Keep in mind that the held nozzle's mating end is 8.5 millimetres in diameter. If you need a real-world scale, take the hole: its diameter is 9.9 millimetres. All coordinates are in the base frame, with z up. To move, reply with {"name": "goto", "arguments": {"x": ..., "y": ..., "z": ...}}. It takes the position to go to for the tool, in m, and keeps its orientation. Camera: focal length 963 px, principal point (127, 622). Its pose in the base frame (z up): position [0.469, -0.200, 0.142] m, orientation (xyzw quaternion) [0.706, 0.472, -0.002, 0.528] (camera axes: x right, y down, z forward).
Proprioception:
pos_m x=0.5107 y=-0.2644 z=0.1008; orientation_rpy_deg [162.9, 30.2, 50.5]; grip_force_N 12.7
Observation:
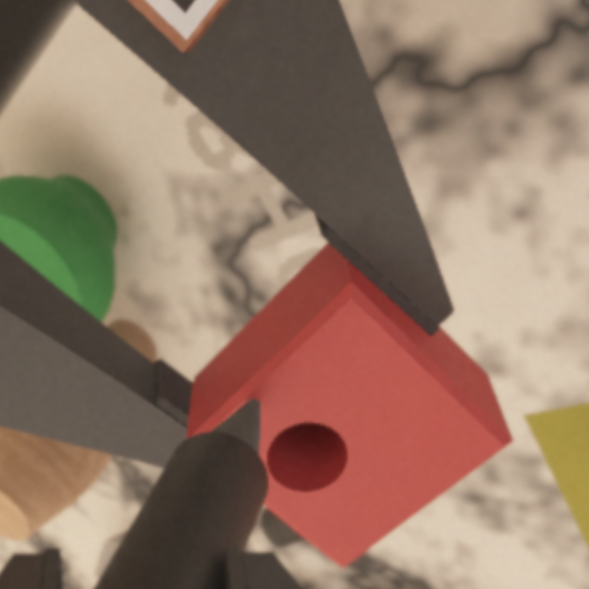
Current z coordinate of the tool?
0.1008
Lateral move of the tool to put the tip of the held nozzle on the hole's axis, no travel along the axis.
{"name": "goto", "arguments": {"x": 0.5205, "y": -0.2627, "z": 0.0998}}
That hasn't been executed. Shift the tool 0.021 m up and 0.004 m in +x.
{"name": "goto", "arguments": {"x": 0.5147, "y": -0.2644, "z": 0.1218}}
